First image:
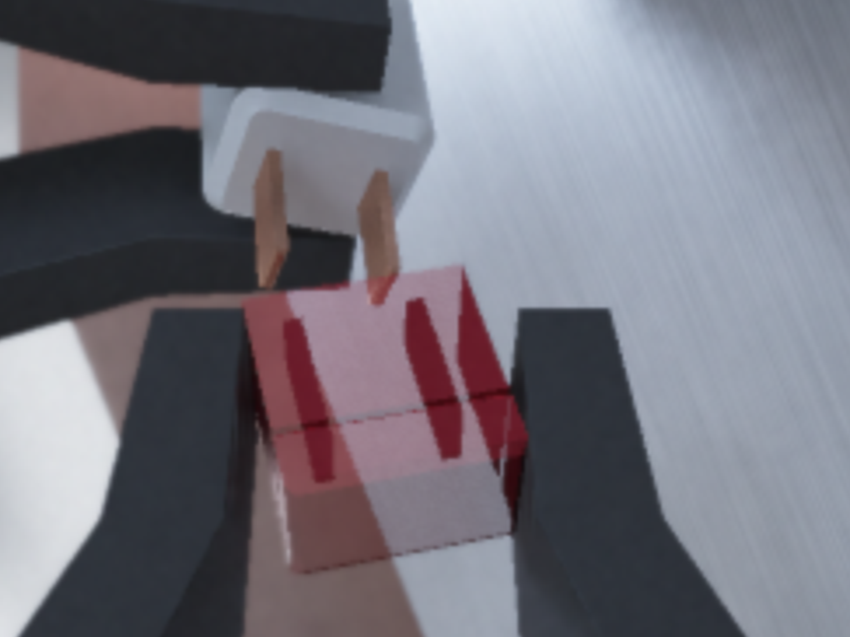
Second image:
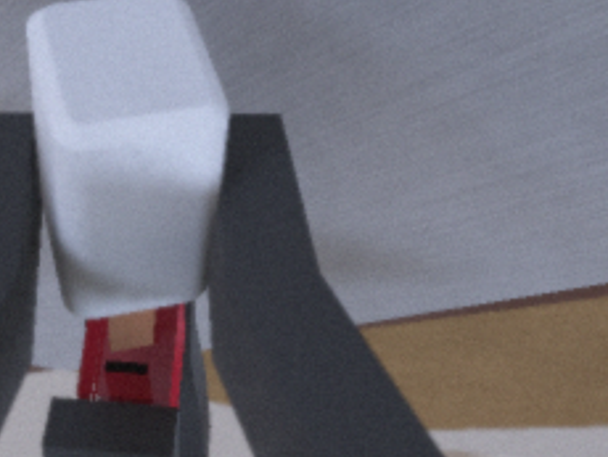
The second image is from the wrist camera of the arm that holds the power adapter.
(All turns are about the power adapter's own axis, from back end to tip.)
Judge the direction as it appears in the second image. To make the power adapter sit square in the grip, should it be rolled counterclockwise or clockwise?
Clockwise

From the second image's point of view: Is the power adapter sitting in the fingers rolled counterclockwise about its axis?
Yes

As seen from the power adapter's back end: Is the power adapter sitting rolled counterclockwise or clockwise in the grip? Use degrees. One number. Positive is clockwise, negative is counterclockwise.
-12

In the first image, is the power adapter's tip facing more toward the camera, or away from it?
Toward
